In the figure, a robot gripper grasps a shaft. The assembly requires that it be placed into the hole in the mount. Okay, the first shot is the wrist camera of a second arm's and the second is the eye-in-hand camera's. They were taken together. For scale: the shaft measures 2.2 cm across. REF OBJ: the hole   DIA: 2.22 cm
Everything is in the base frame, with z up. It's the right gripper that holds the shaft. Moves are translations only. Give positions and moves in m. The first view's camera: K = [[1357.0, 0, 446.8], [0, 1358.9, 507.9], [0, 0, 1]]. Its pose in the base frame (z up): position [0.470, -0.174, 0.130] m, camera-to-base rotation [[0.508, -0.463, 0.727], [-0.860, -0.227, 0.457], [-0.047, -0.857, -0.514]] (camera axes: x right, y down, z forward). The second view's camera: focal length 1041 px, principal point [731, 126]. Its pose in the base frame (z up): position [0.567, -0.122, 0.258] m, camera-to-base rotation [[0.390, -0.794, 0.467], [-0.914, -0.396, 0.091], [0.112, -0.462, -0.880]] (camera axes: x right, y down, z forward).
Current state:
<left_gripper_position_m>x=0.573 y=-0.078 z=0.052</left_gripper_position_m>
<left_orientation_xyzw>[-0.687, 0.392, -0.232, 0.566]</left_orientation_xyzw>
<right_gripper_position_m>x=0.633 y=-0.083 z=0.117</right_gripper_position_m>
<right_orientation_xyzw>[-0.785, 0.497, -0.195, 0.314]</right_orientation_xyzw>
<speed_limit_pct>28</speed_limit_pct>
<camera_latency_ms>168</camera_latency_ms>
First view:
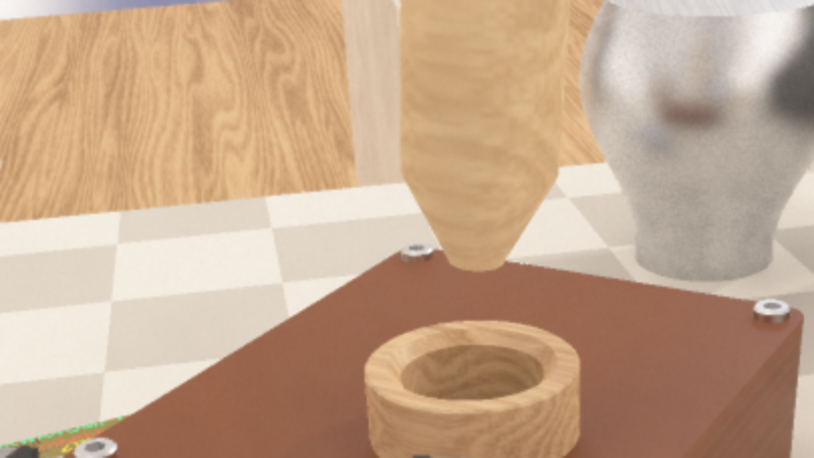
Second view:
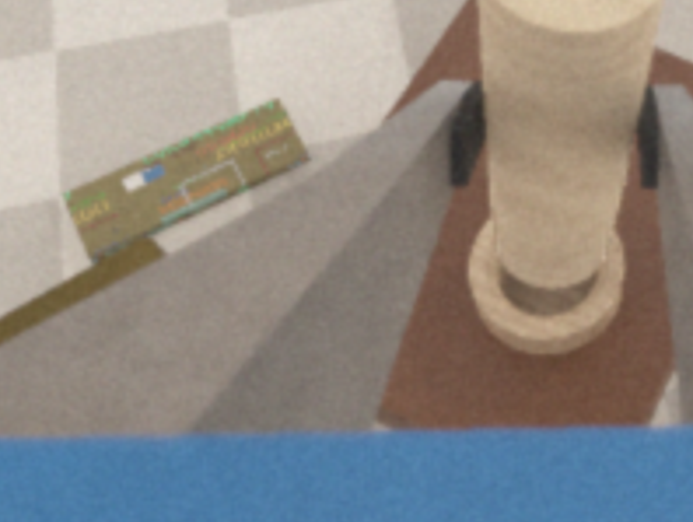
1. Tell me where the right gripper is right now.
x=0.633 y=-0.083 z=0.117
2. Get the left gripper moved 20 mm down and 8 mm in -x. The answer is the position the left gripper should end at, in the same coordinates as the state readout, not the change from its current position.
x=0.565 y=-0.078 z=0.032
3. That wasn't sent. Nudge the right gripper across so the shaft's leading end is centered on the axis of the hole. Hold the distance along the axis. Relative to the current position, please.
x=0.004 y=0.004 z=0.000
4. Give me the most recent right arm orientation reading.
[-0.785, 0.497, -0.195, 0.314]
